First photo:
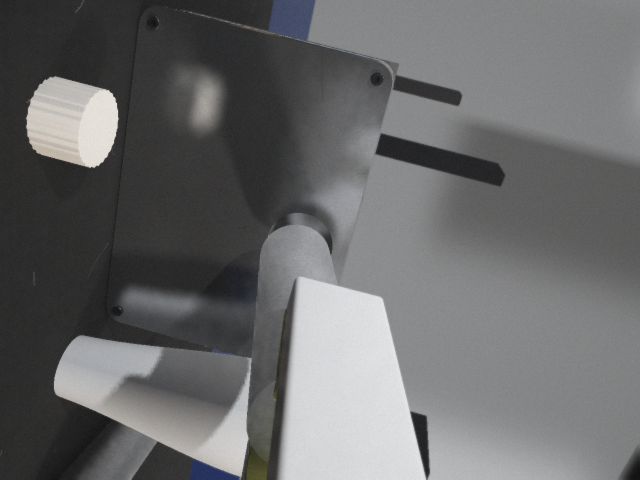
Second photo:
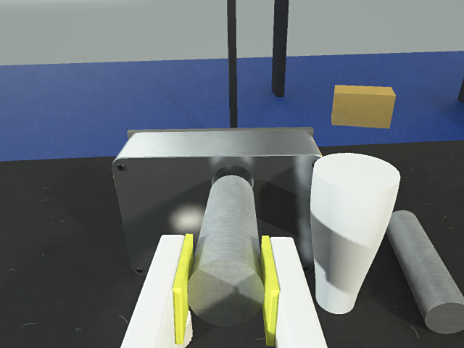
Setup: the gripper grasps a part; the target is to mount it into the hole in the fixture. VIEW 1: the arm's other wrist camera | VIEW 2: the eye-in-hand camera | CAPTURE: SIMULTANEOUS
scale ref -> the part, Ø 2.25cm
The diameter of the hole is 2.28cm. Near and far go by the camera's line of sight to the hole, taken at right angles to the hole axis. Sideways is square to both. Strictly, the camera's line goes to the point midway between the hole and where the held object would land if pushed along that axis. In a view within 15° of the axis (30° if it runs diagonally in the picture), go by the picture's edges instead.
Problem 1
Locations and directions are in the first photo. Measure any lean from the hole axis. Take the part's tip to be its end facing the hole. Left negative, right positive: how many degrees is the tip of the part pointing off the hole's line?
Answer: -11°
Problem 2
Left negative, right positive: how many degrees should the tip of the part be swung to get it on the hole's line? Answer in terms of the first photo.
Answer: 11°
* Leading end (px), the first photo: (295, 257)
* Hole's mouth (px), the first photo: (299, 244)
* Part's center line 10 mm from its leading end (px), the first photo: (296, 270)
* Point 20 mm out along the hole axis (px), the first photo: (289, 265)
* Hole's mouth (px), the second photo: (232, 183)
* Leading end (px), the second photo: (231, 196)
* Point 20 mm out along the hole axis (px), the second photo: (232, 203)
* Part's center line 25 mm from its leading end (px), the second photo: (230, 215)
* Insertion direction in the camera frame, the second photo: [0.00, -0.46, 0.89]
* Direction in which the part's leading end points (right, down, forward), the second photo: [0.02, -0.28, 0.96]
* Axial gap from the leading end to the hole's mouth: 1.4 cm
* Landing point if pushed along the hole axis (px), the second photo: (231, 182)
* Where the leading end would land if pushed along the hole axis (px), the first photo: (302, 243)
